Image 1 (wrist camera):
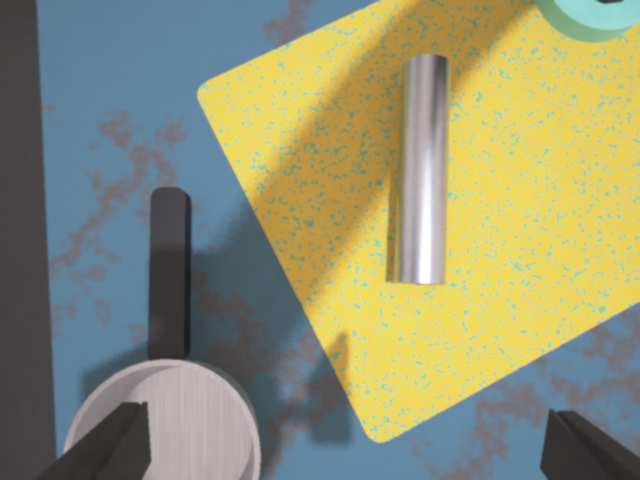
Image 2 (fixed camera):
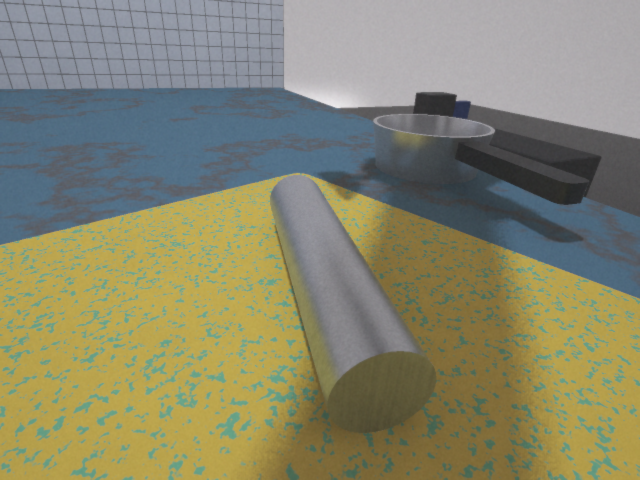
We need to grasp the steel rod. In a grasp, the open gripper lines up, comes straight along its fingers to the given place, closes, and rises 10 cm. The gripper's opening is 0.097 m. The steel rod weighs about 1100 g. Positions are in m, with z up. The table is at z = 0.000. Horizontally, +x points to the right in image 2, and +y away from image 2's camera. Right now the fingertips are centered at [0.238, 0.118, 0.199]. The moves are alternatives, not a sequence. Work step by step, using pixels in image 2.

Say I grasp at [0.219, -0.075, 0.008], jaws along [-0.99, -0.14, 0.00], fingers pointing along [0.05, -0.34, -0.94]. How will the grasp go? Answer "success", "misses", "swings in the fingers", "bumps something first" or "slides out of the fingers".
Open fingertips: [219, 382] and [488, 359]
Their height above the table: 0.008 m
Way in: clear.
The fingers overlap it by 0.031 m from their tips.
Width at the pads: 0.035 m
Once gripped, the pads press on it about 5° from head-on.
Weight: about 1100 g
Center of mass: [323, 260]
That's more twist than the pads can resist.
Answer: swings in the fingers

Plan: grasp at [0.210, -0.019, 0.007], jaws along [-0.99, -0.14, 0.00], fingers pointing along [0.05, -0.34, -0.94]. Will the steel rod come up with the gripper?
Open fingertips: [229, 286] and [426, 276]
Their height above the table: 0.007 m
Way in: clear.
The fingers overlap it by 0.032 m from their tips.
Width at the pads: 0.035 m
Once gripped, the pads press on it head-on.
Weight: about 1100 g
Center of mass: [323, 260]
The pads can hold that.
Answer: Yes
